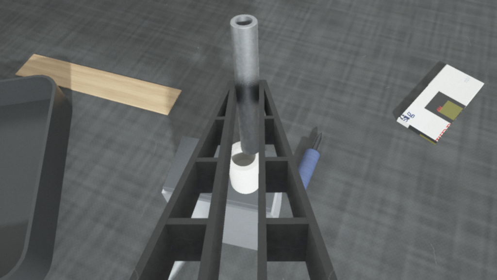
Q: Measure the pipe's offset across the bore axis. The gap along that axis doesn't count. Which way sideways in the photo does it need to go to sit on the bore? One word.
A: left
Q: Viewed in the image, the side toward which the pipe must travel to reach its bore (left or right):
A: Left
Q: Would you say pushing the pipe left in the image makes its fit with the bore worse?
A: No
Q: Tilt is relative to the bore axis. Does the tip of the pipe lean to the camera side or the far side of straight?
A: It leans to the camera side, by 10°.
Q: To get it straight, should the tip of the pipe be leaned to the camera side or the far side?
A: Lean it 10° to the far side.
